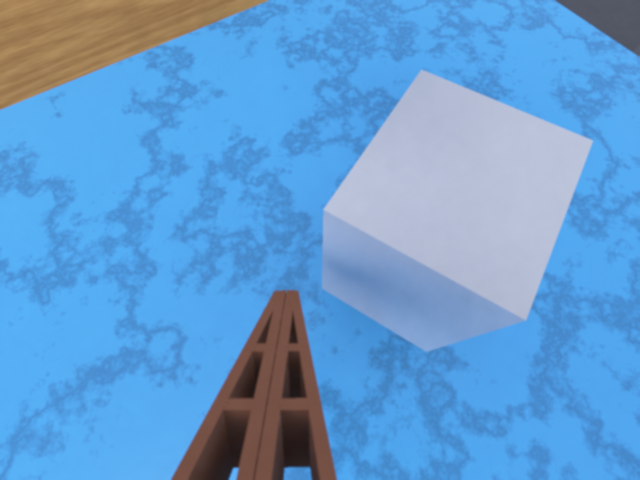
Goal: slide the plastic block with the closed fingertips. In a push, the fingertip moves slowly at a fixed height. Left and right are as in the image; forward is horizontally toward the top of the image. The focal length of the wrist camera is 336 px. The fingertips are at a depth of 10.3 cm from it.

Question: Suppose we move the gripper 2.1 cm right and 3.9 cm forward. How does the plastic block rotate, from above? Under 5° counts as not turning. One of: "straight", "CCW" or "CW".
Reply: CW

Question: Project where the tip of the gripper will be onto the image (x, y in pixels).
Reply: [349, 201]

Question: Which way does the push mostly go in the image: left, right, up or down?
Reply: up

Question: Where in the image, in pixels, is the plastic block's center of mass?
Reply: [424, 232]

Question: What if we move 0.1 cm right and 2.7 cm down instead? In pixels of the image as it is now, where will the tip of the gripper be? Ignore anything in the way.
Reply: [297, 325]
